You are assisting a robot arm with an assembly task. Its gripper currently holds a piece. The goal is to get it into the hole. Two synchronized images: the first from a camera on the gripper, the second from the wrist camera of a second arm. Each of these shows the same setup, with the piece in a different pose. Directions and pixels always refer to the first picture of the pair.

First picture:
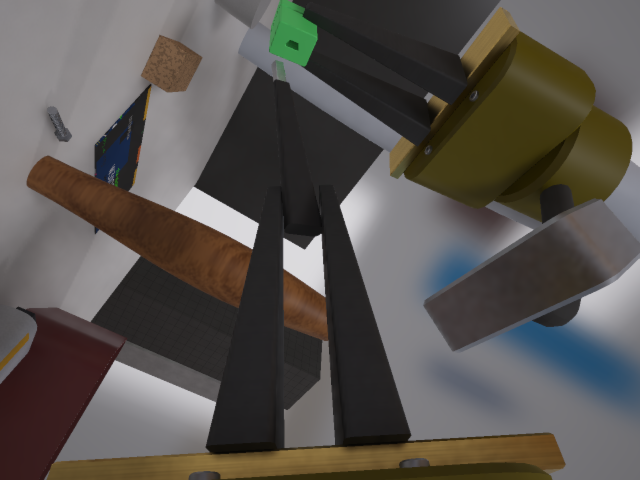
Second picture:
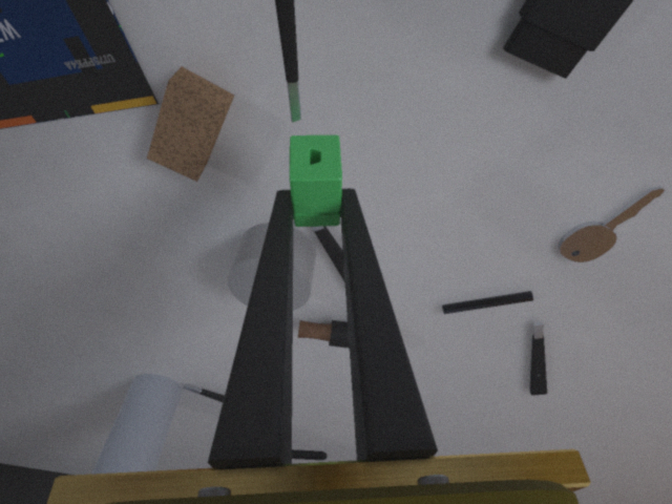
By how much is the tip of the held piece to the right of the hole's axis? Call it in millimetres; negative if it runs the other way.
-5.9
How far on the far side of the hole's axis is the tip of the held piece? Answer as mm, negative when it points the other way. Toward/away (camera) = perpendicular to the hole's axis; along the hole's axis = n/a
3.0
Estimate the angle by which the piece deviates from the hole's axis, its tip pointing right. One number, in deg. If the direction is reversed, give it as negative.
-7
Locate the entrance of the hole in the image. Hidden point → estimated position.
[292, 45]
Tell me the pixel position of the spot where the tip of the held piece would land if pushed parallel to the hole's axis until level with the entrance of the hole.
[279, 50]

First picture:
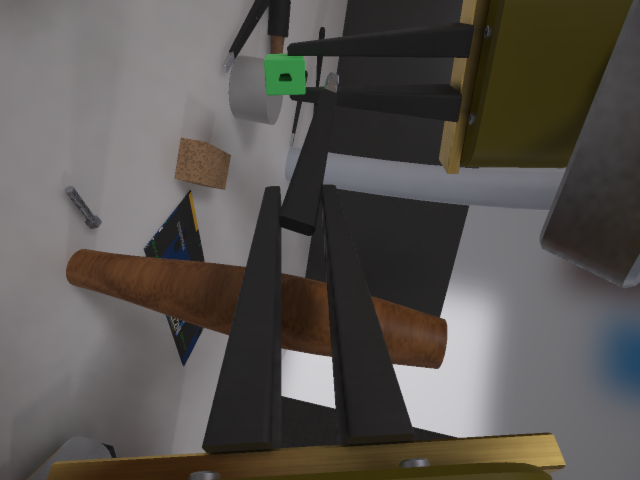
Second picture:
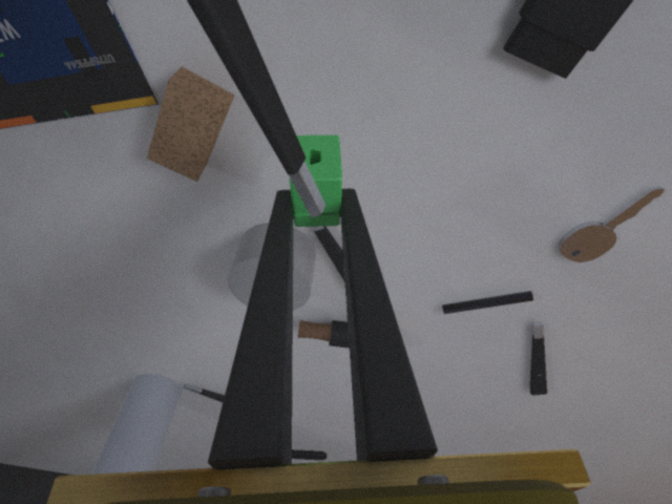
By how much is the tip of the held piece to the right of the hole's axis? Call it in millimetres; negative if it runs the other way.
21.1
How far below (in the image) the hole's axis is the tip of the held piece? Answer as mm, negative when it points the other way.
-0.8
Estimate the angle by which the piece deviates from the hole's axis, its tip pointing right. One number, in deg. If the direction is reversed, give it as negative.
13
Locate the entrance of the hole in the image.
[285, 77]
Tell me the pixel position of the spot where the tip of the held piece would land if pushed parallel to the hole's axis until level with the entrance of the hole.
[333, 75]

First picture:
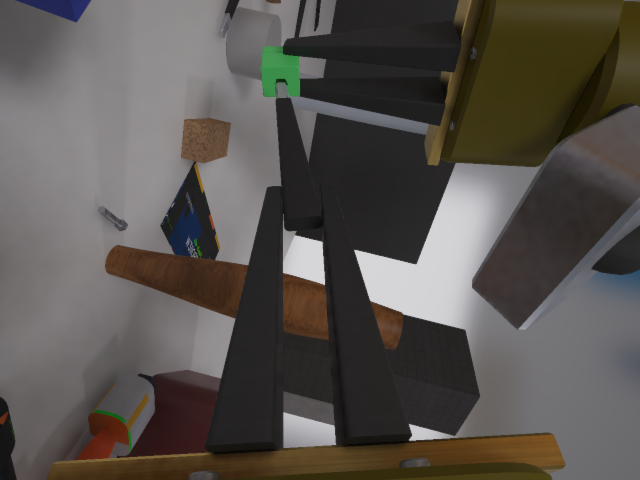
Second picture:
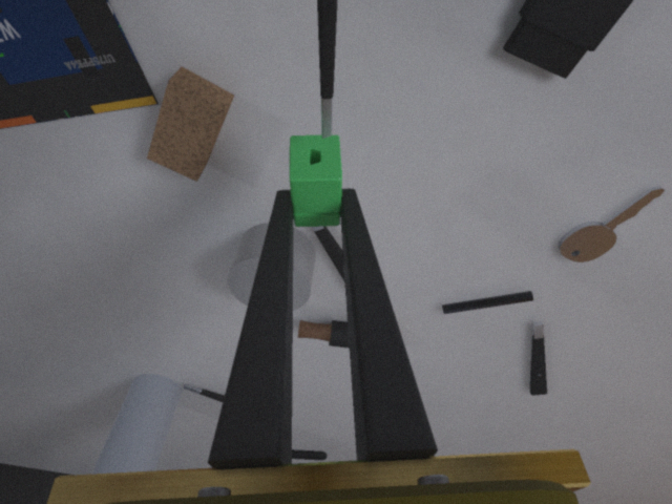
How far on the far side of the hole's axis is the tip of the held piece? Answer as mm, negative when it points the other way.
-3.2
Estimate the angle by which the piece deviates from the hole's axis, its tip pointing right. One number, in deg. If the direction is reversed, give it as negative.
-5
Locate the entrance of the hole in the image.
[280, 82]
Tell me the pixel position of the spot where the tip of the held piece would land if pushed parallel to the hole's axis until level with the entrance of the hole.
[280, 75]

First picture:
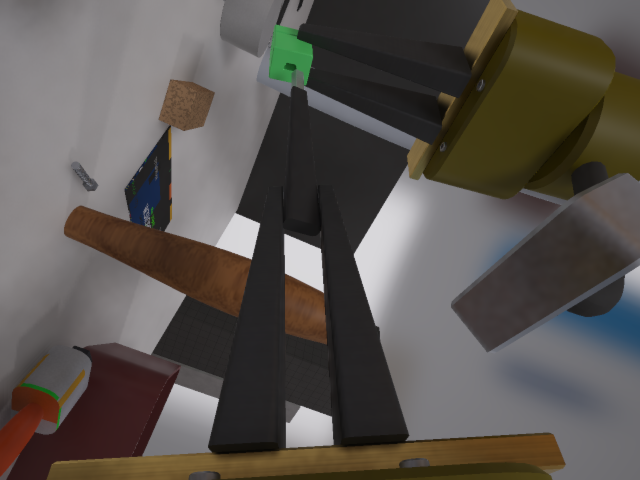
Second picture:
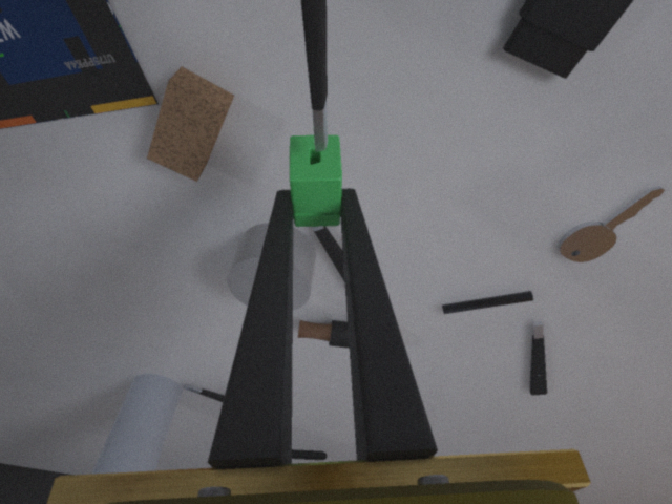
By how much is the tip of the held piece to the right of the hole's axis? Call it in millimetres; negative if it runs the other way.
3.5
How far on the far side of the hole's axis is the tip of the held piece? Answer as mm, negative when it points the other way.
-1.1
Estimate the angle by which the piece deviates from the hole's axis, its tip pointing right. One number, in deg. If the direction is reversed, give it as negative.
0
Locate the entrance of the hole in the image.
[290, 67]
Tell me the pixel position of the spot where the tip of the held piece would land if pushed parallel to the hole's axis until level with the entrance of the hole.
[298, 64]

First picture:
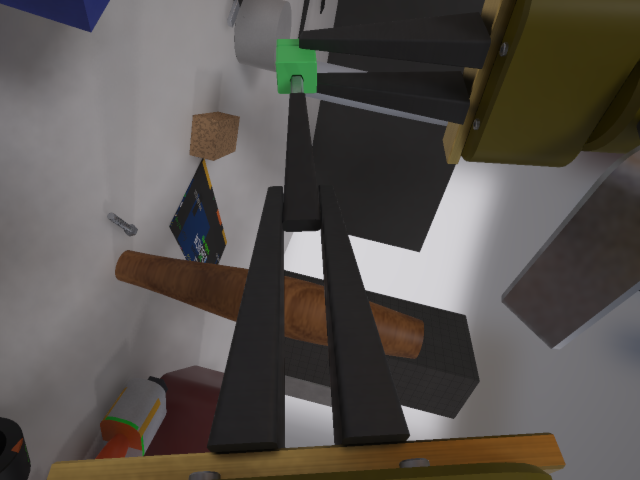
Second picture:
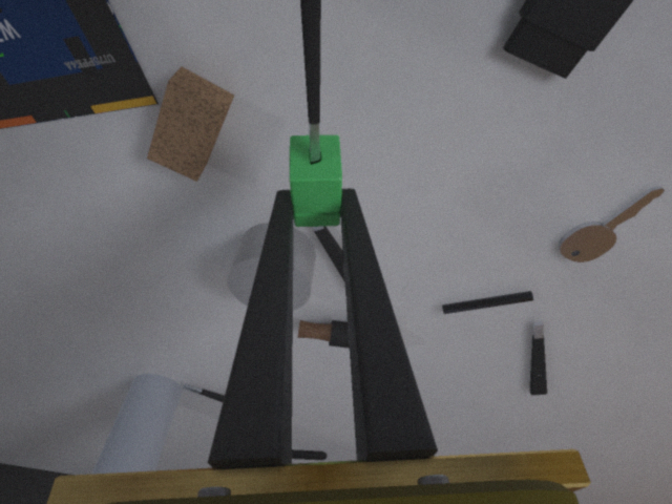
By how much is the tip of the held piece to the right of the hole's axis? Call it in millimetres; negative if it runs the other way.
0.0
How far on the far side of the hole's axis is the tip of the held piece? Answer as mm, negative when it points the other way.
0.0
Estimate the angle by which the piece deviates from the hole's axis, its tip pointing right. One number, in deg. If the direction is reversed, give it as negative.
0
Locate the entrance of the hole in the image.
[296, 78]
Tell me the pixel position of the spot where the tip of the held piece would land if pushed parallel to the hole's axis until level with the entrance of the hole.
[296, 78]
